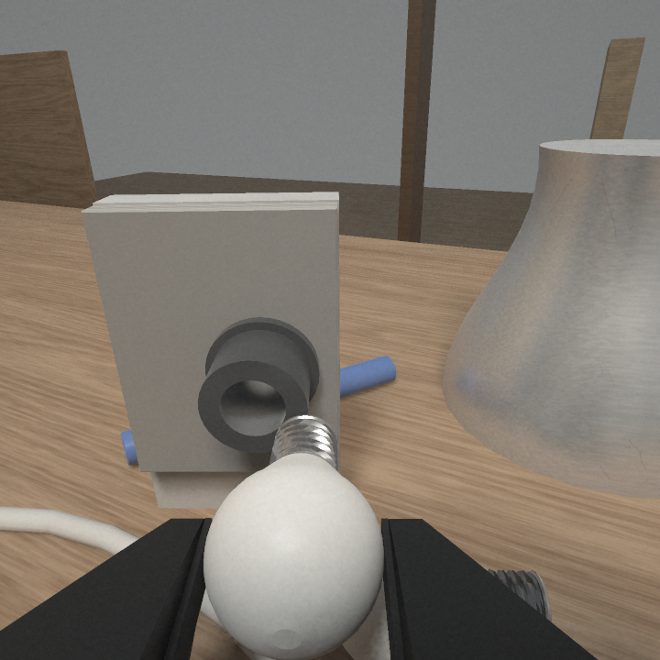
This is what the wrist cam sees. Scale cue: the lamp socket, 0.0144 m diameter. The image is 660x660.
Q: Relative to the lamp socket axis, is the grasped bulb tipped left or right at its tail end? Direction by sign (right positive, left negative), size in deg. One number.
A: -1
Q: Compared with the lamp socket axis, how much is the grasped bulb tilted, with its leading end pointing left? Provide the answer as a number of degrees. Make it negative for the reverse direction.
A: -1
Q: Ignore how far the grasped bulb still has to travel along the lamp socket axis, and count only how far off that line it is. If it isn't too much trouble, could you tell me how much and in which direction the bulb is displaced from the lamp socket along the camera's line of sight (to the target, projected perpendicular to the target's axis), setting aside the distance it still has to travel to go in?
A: 4.8 mm away from the camera
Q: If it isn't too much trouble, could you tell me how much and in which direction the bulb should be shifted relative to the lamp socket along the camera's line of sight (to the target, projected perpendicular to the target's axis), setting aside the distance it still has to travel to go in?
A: 4.8 mm toward the camera
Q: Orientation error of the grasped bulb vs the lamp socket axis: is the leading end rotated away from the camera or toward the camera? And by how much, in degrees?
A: away, 2 degrees
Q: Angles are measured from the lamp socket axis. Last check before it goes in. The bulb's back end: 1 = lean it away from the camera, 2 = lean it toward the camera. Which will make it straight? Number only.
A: 1
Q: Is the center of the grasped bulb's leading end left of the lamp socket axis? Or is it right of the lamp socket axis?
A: right
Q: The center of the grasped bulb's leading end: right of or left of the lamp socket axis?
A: right
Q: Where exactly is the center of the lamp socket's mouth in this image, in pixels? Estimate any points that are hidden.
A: (252, 409)
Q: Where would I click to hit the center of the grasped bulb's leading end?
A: (306, 439)
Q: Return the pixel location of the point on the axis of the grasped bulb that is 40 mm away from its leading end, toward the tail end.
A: (290, 603)
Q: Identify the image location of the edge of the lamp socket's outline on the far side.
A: (249, 435)
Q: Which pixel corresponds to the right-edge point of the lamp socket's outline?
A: (285, 414)
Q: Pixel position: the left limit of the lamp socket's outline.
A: (219, 403)
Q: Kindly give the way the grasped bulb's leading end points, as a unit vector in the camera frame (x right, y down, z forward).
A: [0.02, -0.39, 0.92]
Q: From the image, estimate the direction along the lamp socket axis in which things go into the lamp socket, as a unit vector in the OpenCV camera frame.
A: [0.02, -0.43, 0.90]
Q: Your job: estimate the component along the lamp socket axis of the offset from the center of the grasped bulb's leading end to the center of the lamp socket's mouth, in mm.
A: 1.3 mm
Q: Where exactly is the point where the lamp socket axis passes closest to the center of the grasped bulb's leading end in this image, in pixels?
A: (251, 412)
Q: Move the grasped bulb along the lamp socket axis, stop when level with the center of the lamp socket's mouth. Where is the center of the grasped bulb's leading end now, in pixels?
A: (306, 436)
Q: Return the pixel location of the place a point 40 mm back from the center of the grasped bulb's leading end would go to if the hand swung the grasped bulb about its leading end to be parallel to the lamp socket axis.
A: (290, 611)
